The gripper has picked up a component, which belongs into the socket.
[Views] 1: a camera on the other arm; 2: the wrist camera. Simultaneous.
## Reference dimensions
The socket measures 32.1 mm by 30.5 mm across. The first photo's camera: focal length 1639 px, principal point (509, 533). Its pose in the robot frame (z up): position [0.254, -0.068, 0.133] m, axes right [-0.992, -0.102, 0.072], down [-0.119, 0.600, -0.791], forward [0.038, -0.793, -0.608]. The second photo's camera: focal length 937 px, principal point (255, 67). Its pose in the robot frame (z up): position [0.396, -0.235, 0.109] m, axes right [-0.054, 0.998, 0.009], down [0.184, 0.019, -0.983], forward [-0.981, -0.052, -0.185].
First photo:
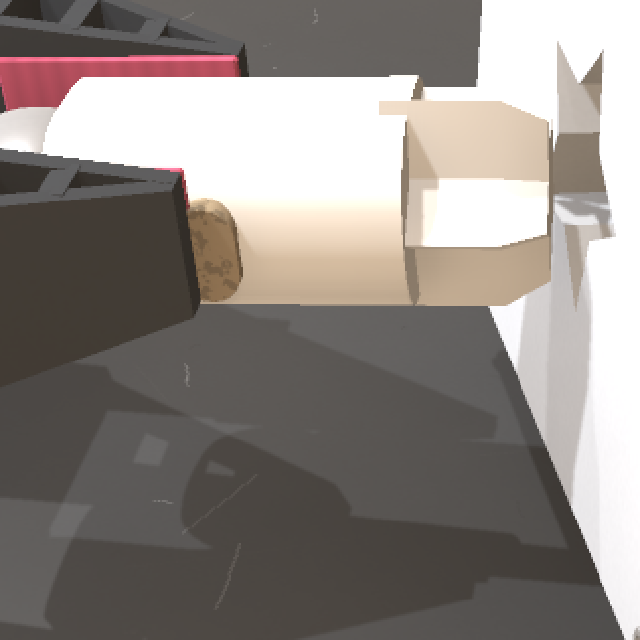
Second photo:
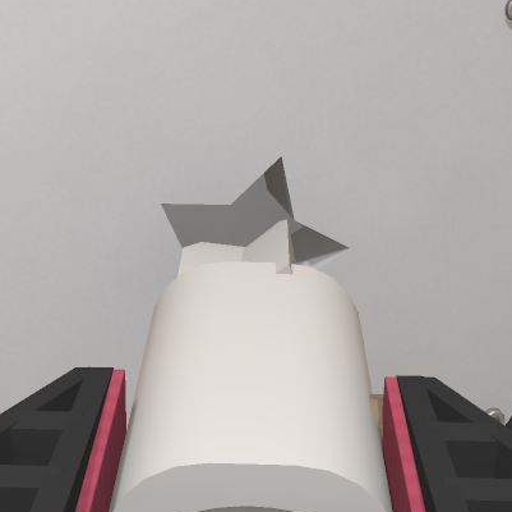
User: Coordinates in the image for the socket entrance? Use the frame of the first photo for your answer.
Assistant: (577, 167)

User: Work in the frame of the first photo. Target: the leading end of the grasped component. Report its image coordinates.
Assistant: (550, 190)

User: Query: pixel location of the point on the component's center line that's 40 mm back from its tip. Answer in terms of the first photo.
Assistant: (207, 190)

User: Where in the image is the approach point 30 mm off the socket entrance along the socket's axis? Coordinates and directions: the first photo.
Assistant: (316, 175)

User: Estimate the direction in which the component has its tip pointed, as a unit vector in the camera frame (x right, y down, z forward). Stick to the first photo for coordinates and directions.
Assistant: [1.00, 0.01, -0.07]

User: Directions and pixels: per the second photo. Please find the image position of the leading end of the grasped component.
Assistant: (257, 280)

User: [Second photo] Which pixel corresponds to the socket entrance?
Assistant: (248, 257)

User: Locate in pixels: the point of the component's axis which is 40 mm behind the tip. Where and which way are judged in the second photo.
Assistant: (252, 457)

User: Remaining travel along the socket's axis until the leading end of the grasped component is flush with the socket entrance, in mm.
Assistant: 3.1 mm

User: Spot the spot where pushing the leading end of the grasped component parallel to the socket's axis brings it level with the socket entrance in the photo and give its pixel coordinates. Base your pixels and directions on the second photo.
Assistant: (251, 272)

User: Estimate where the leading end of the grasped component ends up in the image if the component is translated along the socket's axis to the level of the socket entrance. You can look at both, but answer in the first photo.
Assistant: (576, 189)

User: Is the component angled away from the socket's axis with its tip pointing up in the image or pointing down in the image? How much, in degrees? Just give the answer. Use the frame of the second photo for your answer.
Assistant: up, 6°

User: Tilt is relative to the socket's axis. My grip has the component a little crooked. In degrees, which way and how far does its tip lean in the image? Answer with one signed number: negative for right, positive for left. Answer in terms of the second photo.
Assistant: -16°

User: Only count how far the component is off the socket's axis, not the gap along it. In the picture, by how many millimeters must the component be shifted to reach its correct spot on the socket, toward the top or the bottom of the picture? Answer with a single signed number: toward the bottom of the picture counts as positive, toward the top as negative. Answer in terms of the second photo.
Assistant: -2.5 mm

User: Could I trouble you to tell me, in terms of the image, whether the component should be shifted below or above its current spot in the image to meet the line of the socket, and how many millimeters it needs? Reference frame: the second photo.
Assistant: Above, 2.5 mm

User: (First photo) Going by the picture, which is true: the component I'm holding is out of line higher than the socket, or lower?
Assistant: lower

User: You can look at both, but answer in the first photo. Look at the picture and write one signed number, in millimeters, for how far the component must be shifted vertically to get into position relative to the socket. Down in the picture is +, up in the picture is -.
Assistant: -2.5 mm
